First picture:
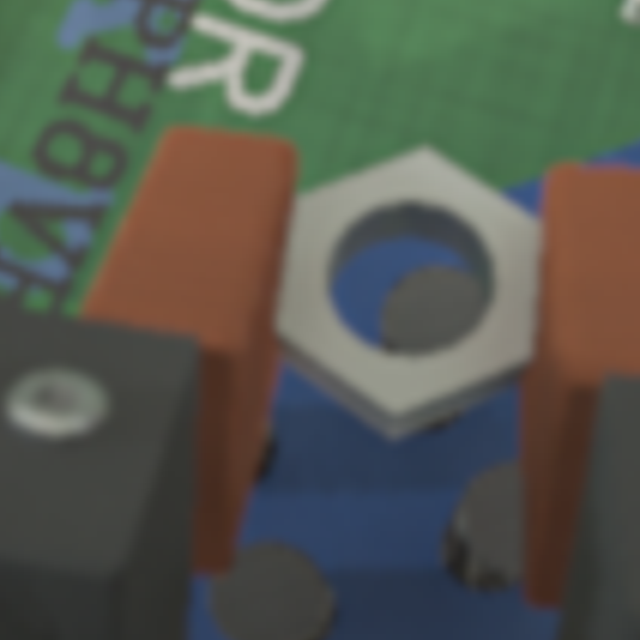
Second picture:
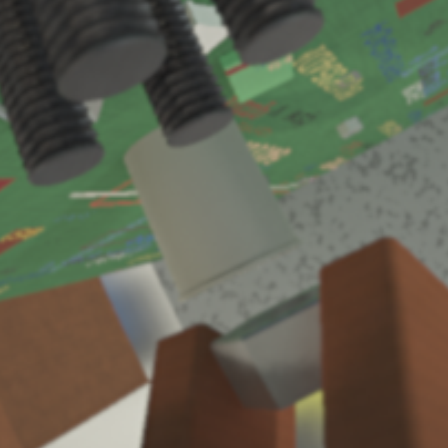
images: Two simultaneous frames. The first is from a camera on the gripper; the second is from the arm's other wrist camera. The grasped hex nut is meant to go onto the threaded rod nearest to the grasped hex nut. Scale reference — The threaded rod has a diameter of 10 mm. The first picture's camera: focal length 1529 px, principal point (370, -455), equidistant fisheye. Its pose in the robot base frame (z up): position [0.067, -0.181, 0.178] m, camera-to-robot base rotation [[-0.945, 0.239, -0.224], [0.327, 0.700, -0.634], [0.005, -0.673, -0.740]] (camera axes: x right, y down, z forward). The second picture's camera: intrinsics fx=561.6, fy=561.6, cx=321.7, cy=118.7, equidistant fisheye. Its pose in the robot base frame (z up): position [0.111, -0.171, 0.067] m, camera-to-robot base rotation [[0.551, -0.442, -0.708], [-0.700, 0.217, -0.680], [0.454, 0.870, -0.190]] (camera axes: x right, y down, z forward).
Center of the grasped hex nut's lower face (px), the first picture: (406, 311)

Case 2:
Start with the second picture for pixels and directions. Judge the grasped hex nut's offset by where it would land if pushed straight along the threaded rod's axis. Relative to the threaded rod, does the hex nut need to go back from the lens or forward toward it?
Back from the lens, 6.4 mm.
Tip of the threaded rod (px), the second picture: (201, 131)
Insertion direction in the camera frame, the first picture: [0.00, 0.67, 0.74]
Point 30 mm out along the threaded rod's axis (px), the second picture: (306, 343)
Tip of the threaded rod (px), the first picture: (439, 315)
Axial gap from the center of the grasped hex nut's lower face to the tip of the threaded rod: 24.2 mm
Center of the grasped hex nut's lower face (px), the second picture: (281, 308)
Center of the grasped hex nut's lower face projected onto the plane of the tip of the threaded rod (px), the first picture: (399, 377)
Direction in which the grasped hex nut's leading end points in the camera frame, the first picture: [-0.01, 0.69, 0.72]
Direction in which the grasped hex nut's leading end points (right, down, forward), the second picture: [-0.46, -0.87, 0.16]
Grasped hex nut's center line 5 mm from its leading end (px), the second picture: (302, 346)
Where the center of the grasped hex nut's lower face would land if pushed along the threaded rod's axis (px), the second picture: (190, 121)
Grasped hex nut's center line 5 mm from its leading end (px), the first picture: (409, 292)
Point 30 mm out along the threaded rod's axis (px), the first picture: (460, 214)

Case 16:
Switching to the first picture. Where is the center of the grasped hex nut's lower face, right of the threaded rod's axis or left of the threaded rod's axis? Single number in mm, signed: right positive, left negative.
-3.5

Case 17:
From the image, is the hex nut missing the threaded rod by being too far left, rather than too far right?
Yes
